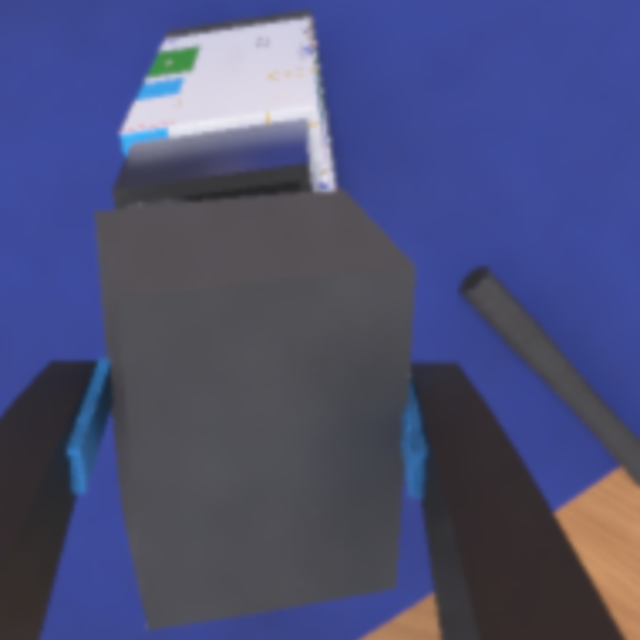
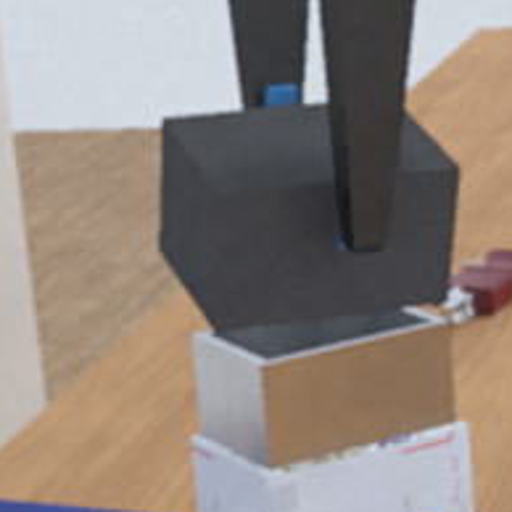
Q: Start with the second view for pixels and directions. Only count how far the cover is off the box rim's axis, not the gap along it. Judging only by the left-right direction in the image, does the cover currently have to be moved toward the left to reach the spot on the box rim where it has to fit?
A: No

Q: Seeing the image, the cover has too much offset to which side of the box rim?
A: The left

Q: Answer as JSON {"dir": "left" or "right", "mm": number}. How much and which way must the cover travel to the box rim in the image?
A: {"dir": "right", "mm": 3.0}

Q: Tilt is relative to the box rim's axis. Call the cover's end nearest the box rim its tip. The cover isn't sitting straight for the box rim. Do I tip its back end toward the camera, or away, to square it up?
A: Away

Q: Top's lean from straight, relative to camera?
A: 13° toward the camera.

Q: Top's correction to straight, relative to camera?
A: 13° away from the camera.

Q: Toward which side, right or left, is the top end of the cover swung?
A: right

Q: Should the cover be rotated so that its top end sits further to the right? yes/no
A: no

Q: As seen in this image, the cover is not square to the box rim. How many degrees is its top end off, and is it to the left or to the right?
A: 7 degrees, to the right

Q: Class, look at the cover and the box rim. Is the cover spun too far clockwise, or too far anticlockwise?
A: clockwise

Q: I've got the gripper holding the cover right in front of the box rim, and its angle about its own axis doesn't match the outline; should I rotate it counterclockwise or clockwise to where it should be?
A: Rotate it 9° counterclockwise.

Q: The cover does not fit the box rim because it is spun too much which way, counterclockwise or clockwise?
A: clockwise
